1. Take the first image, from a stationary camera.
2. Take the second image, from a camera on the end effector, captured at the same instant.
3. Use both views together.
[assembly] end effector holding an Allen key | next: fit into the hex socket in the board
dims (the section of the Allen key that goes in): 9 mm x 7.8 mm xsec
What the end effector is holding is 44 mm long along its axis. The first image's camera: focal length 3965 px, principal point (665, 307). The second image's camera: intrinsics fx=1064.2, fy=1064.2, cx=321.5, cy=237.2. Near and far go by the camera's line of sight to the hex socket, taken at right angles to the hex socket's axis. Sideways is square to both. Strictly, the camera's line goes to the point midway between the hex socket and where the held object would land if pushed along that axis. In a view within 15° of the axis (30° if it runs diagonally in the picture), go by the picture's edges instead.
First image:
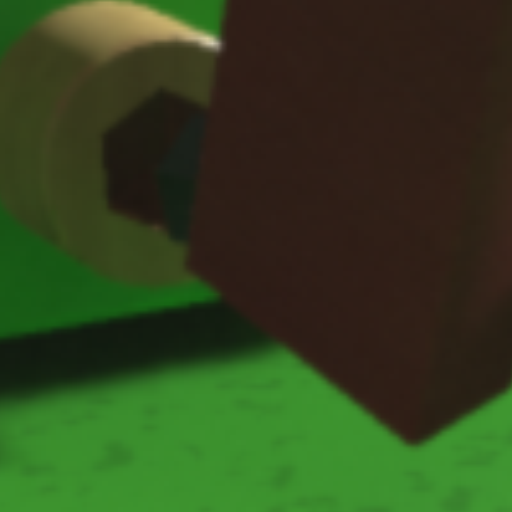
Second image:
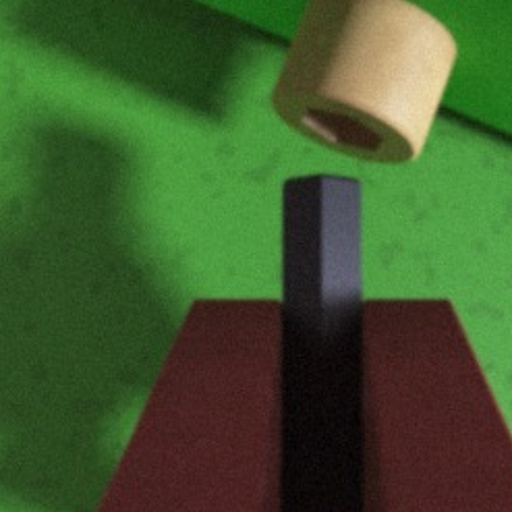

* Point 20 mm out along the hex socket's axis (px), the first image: (294, 232)
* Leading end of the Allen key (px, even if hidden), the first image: (202, 181)
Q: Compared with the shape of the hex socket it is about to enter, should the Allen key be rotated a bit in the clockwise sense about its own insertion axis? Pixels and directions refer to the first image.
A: Yes
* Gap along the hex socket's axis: 6.0 mm
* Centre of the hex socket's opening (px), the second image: (342, 129)
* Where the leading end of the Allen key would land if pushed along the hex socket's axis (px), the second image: (342, 129)
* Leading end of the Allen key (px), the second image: (321, 182)
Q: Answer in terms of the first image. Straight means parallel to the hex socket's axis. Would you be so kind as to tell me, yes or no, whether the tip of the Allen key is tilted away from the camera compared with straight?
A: No
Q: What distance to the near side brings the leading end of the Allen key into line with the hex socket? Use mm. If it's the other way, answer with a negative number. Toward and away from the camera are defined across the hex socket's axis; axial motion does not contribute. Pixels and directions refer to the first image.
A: -0.1
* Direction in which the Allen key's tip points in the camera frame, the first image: [-0.75, -0.15, 0.64]
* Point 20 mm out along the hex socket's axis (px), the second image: (272, 311)
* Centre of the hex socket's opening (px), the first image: (167, 162)
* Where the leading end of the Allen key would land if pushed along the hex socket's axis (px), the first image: (166, 160)
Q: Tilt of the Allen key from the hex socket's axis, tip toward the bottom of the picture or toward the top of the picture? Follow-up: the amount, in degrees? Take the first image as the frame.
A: 13 degrees down
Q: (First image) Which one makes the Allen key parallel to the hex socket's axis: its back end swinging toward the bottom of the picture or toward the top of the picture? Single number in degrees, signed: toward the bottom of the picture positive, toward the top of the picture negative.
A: +13
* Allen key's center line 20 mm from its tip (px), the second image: (321, 382)
